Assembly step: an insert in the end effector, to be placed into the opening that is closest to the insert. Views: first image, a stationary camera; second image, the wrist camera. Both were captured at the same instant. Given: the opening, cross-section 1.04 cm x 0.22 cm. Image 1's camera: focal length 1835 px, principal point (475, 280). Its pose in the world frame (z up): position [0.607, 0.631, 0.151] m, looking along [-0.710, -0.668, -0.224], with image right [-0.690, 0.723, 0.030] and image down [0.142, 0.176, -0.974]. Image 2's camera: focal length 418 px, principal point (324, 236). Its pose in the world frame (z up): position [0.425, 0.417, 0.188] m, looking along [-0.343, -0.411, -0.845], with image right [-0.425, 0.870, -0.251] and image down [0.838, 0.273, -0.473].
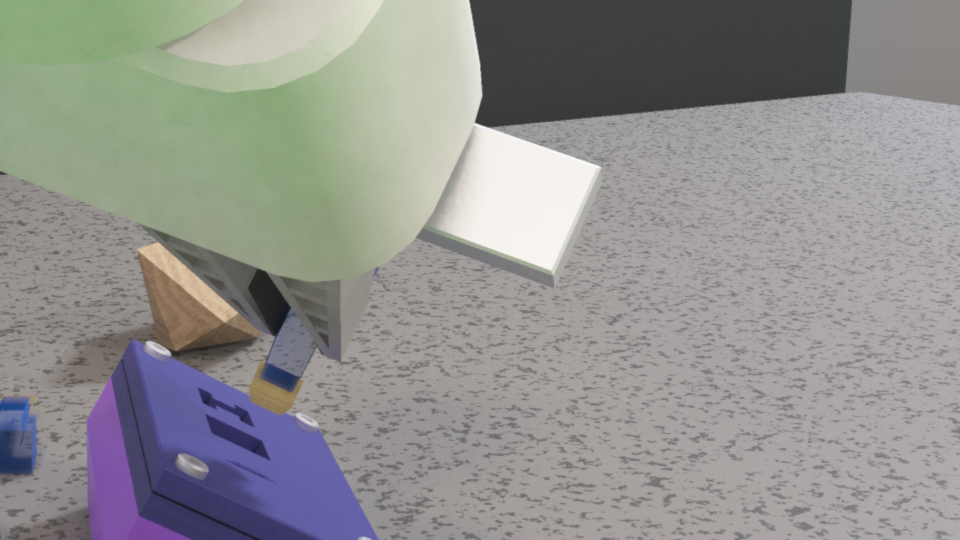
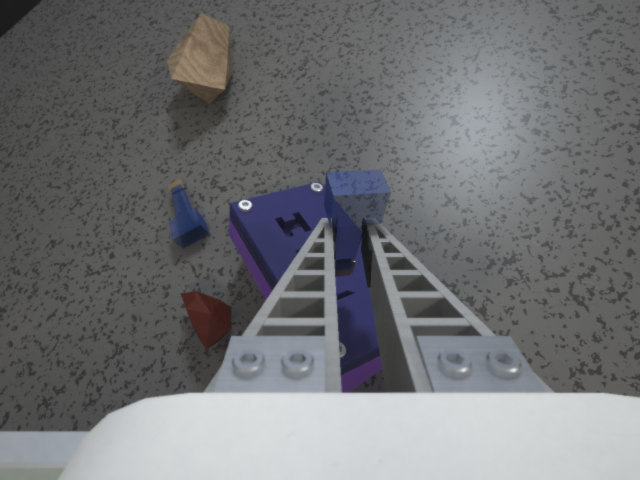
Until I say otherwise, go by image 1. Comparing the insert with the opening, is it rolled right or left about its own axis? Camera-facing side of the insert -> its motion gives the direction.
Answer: Left
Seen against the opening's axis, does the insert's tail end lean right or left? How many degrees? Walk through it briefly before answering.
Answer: Tip at (265, 408)
10 mm back along its center line: (286, 363)
If it were straight, that would be at (290, 365)
The difference has a component of 4.1 px left
At about 5.02 px/mm, that's 4.1 / 5.02 = 0.8 mm
Its tail end leans asin(0.8 / 10) = 5° that way, so its tip points right
So: Left, 5°
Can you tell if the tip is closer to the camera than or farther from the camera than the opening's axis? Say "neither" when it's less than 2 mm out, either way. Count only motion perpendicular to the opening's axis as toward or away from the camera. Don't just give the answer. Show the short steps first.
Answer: Image 1: tip at (265, 408), opening at (250, 470)
Image 2: tip at (340, 274), opening at (342, 294)
Let g be the gap along the axis, d the offset away from image 1's camera, and s the offset to the right in image 1
s ≈ -3.4 mm
In image 1 it looks 12.2 mm out along the axis: 0.97 g + 0.23 d = 12.2
In image 2 it looks -3.4 mm across the axis (right is positive): -0.55 d + 0.84 s = -3.4
Solving: g = 12.3 mm, d = 1.0 mm
So: neither
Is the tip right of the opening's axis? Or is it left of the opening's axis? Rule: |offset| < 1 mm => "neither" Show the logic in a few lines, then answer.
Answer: Tip at (265, 408), opening at (250, 470)
Gap along the axis ≈ 12.3 mm
Pushed straight in, it lands at (236, 461)
Its miss has a component of 16.8 px left
Scale that way ≈ 5.0 px/mm
Offset = 16.8 / 5.0 = 3.4 mm
So: Left
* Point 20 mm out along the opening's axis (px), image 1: (298, 383)
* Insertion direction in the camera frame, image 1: [-0.49, 0.87, 0.08]
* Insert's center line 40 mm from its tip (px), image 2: (355, 197)
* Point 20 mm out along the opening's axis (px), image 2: (353, 263)
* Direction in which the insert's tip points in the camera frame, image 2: [-0.09, 0.69, 0.72]
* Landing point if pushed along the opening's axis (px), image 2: (334, 293)
